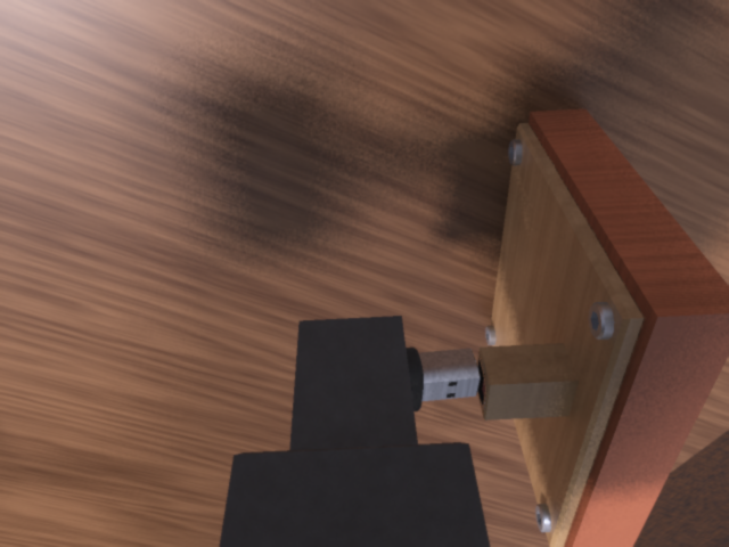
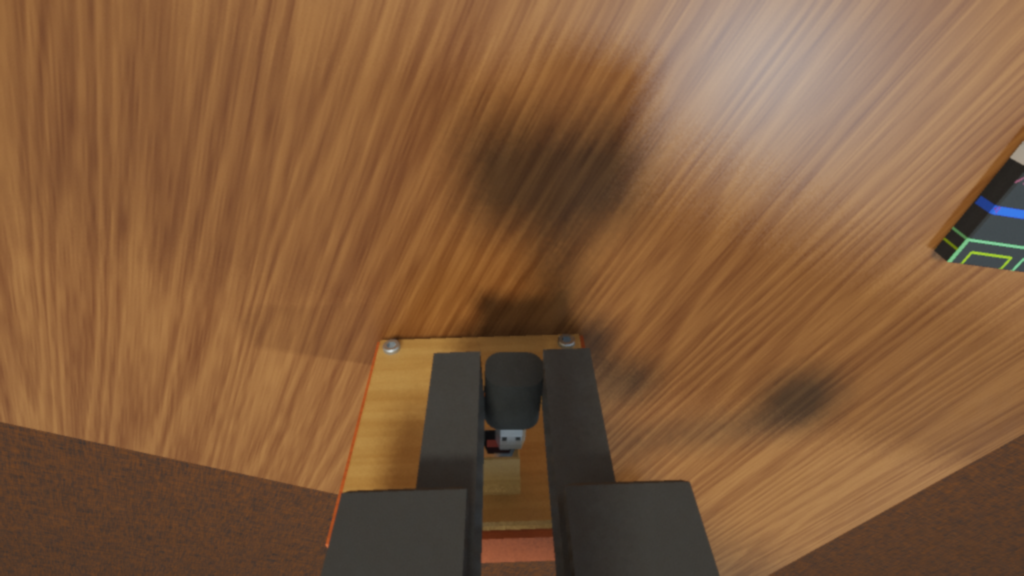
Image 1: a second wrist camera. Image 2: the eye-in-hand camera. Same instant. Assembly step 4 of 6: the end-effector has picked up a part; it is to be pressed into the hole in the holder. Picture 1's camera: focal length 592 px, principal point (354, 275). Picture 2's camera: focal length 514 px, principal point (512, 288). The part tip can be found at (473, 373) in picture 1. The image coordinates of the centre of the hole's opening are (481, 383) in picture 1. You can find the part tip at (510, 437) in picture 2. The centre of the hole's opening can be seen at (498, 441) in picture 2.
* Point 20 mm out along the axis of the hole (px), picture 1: (387, 388)
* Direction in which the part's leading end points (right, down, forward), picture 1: [0.99, -0.08, 0.10]
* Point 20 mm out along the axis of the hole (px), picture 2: (495, 393)
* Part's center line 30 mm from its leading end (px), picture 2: (514, 371)
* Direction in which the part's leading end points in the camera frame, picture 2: [-0.03, 0.71, 0.70]
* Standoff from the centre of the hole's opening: 1.8 mm
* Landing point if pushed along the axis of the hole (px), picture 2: (510, 441)
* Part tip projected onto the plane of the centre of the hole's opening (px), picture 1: (482, 373)
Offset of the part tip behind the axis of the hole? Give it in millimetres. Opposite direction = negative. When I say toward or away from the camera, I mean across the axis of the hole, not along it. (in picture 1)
-2.4
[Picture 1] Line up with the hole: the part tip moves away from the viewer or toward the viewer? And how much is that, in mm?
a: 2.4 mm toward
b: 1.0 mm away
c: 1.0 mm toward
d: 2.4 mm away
d
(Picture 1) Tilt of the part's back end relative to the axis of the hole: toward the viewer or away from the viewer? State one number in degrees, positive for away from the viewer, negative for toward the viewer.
-6
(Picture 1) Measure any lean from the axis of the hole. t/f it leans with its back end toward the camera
true
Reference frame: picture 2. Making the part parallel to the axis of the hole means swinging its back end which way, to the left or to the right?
Left
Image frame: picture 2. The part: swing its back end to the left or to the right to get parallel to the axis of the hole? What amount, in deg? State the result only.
Left, 3°
